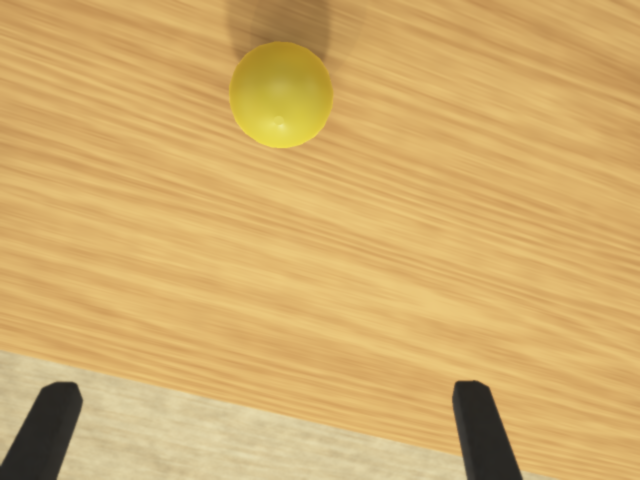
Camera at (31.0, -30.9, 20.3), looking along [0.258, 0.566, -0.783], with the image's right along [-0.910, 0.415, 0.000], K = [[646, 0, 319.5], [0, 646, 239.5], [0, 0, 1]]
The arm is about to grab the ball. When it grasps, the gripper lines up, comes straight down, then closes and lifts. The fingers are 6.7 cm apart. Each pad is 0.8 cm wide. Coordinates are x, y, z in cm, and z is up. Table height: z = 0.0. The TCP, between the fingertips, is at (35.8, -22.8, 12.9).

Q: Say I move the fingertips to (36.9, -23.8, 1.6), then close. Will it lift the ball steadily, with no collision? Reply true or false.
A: true
